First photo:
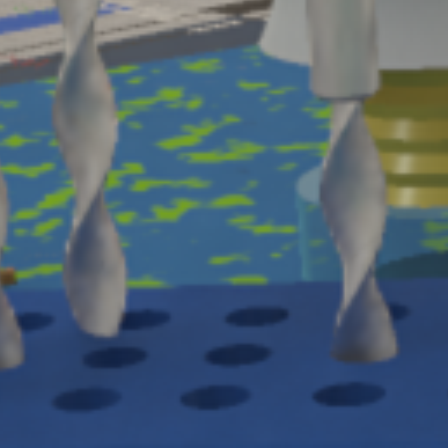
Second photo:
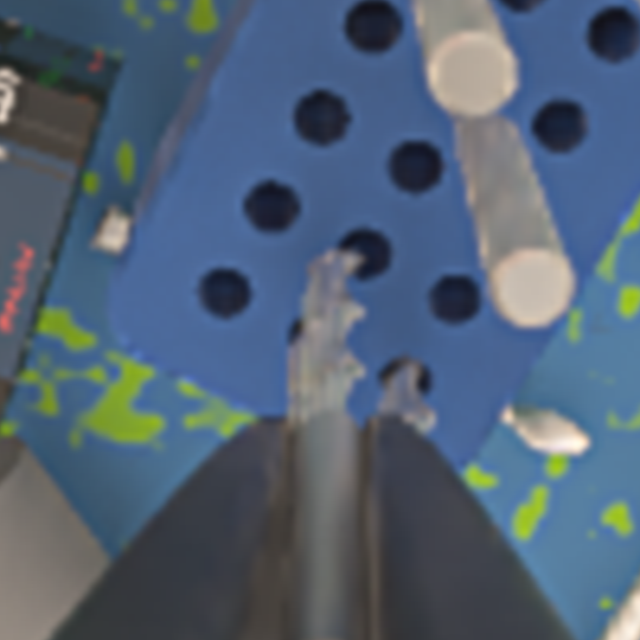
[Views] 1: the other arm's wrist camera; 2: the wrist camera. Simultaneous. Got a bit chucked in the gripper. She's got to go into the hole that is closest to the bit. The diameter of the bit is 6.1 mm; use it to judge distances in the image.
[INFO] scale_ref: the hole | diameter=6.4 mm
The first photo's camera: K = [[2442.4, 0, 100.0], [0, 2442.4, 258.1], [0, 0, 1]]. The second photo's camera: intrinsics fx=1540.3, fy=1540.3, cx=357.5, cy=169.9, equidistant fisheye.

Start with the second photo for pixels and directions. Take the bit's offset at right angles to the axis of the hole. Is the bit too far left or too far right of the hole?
left
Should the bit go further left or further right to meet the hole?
right
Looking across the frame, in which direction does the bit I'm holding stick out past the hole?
To the left.
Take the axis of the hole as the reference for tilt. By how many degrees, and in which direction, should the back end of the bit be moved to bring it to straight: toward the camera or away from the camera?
2°, away from the camera
